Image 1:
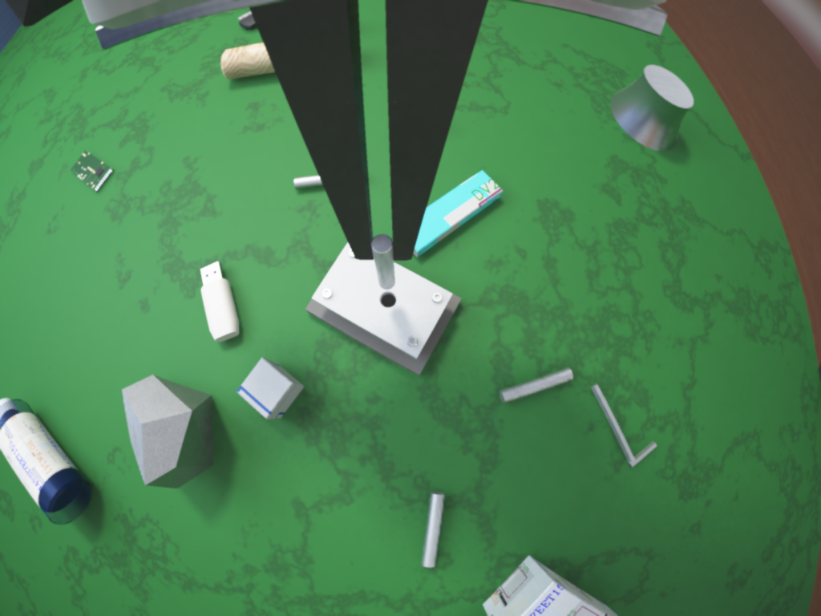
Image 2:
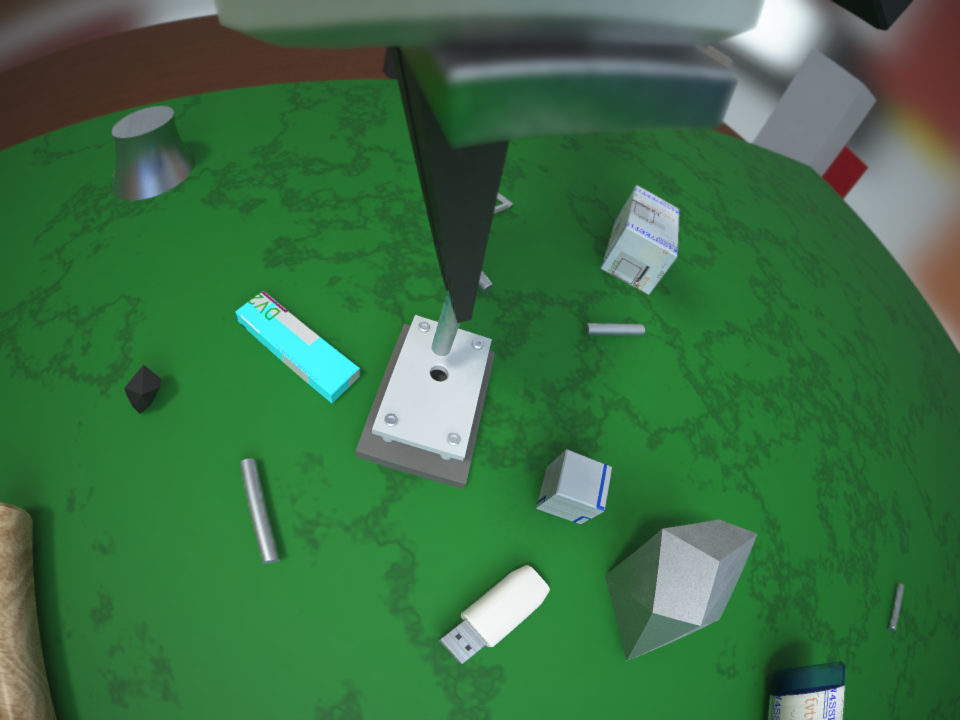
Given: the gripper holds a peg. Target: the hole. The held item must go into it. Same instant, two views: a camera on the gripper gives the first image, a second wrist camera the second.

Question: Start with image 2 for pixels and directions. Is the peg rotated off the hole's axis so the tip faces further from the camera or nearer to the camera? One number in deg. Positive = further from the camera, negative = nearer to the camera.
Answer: 0
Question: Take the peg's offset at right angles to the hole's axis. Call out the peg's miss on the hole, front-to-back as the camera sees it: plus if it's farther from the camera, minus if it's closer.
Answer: -1.4 mm
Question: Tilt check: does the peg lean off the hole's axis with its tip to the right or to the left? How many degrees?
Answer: 0°
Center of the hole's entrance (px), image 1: (388, 299)
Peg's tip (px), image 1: (387, 282)
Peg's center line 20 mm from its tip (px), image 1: (384, 264)
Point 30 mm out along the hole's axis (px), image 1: (386, 278)
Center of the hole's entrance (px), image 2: (439, 372)
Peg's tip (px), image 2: (440, 348)
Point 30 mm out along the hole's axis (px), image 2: (455, 326)
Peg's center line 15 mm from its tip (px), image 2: (449, 323)
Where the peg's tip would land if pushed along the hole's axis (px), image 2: (433, 373)
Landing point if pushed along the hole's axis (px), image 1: (388, 294)
